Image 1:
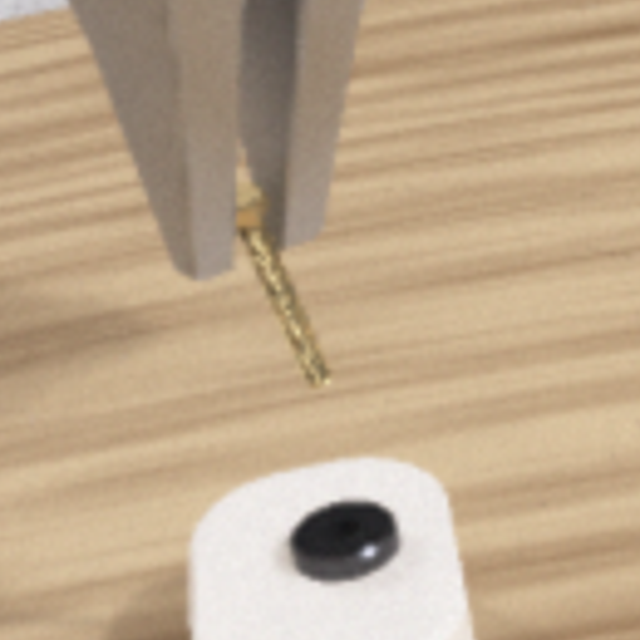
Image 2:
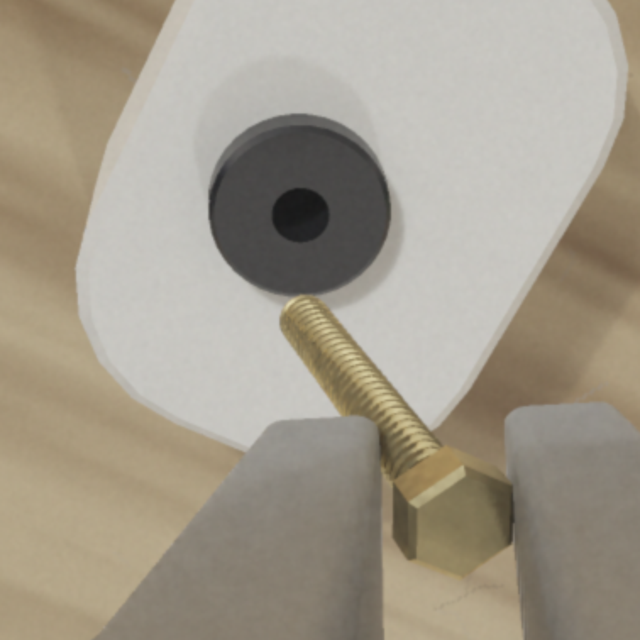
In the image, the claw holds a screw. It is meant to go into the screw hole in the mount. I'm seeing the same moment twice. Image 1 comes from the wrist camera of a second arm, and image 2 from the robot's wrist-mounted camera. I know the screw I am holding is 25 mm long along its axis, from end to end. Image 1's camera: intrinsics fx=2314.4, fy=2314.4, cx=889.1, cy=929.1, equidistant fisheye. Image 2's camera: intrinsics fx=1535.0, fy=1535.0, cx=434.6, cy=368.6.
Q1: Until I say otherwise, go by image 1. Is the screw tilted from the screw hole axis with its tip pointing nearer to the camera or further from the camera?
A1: Further
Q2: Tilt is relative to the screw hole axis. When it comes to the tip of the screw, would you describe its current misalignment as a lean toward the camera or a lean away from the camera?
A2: Away
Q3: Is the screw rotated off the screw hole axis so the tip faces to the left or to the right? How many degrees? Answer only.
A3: Right, 10°
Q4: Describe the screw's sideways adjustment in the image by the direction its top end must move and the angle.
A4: Right, 10°
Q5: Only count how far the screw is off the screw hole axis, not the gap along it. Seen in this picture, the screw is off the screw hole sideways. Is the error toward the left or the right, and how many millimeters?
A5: Toward the right, 1 mm
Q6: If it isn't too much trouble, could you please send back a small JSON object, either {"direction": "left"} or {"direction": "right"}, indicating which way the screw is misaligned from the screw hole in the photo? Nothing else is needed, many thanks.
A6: {"direction": "right"}
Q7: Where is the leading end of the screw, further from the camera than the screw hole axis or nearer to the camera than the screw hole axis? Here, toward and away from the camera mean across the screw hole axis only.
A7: Nearer
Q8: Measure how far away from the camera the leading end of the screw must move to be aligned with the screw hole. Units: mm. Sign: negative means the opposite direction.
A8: 1
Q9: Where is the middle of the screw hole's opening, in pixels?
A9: (342, 528)
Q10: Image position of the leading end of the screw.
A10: (320, 380)
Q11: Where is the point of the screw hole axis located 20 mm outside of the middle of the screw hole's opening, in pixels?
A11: (309, 375)
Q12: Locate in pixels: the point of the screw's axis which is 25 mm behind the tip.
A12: (238, 200)
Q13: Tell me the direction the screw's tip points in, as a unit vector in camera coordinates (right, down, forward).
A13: [0.16, 0.55, 0.82]
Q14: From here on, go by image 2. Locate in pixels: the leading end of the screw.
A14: (303, 318)
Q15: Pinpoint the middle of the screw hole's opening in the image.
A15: (300, 215)
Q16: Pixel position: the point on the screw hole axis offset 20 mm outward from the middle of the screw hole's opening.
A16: (314, 339)
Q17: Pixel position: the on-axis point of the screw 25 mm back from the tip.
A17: (459, 521)
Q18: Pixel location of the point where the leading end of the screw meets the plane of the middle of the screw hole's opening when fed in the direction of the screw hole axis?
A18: (291, 200)
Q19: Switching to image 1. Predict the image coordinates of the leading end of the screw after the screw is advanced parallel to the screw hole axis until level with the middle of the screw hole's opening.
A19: (351, 530)
